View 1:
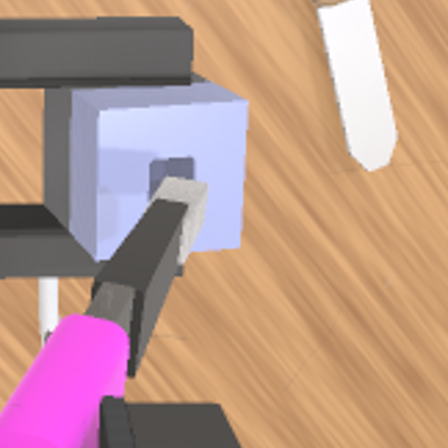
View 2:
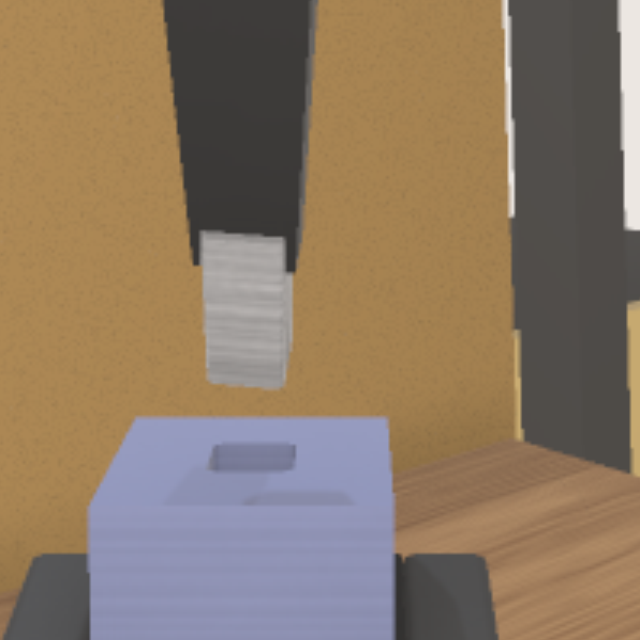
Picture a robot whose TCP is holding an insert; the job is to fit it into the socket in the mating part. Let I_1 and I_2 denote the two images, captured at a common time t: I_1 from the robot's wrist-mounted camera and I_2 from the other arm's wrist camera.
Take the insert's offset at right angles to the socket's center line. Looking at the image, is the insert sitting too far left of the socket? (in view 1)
Yes
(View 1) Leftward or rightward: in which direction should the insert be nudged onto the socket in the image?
Rightward
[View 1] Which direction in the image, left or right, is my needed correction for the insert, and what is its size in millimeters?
Right, 1 mm
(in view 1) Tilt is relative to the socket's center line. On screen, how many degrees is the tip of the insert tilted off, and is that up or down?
2°, up
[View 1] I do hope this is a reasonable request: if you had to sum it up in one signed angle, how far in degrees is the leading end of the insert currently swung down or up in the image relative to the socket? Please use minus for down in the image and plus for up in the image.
+2°
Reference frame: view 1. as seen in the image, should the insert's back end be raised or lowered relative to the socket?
it should be raised.
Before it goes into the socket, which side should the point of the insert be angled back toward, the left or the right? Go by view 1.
It should be angled back toward the left.
